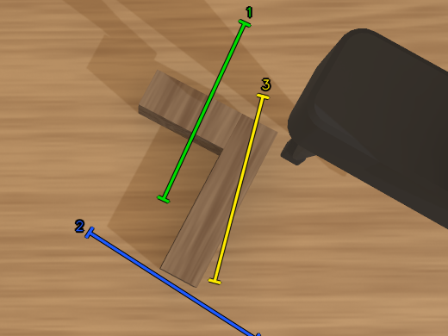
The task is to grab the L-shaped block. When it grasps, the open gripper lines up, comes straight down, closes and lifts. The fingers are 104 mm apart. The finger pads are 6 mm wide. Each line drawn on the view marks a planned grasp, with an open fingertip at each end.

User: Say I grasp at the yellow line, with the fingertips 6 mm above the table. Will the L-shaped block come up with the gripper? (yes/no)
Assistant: no
